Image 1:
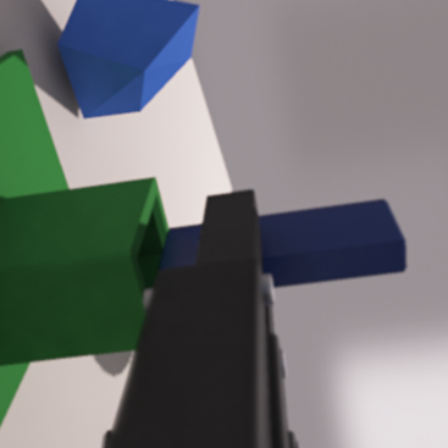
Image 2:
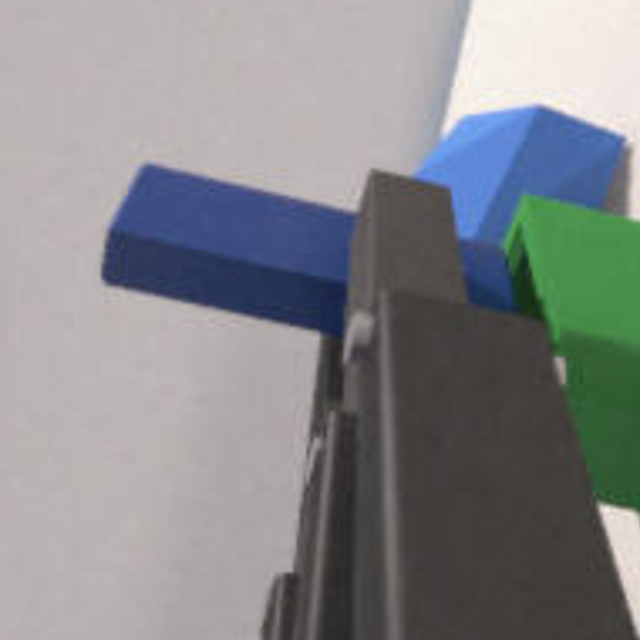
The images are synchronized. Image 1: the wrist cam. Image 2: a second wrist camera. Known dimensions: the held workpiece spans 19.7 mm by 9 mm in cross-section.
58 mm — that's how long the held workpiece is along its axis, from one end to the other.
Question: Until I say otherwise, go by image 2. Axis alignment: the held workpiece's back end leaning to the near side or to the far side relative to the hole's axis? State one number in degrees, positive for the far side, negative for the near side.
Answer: 0

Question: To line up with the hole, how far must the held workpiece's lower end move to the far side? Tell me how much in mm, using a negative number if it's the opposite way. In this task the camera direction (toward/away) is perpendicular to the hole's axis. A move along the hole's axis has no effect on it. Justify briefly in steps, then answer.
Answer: Image 2: leading end at [505, 308], hole at [510, 326]
Image 1: leading end at [165, 262], hole at [157, 256]
Let g be the gap along the axis, d the offset away from image 2's camera, and s the offset downward in image 2
s ≈ -2.6 mm
In image 2 it looks 1.2 mm out along the axis: 0.96 g + 0.28 d = 1.2
In image 1 it looks 2.0 mm across the axis (down is positive): -0.92 d - 0.4 s = 2.0
Solving: g = 1.6 mm, d = -1.0 mm
So: 1.0
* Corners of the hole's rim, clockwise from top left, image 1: [157, 202], [170, 252], [156, 316], [140, 260]
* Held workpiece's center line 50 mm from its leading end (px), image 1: [363, 237]
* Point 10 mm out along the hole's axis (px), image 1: [195, 250]
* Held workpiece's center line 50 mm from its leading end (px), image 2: [175, 232]
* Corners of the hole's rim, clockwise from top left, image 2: [517, 235], [541, 340], [502, 429], [485, 316]
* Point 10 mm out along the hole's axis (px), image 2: [446, 312]
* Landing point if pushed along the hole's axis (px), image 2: [515, 310]
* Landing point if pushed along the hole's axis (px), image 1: [159, 263]
